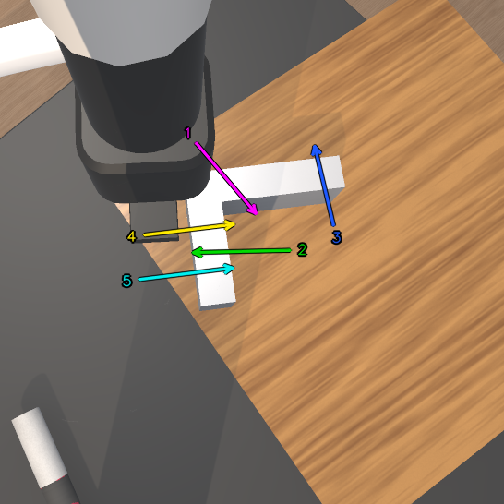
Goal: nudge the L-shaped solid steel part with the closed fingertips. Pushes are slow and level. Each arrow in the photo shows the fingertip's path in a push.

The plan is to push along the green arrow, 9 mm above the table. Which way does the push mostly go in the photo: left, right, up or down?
left

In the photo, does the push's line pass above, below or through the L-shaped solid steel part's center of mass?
Below it

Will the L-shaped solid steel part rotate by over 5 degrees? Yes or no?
Yes
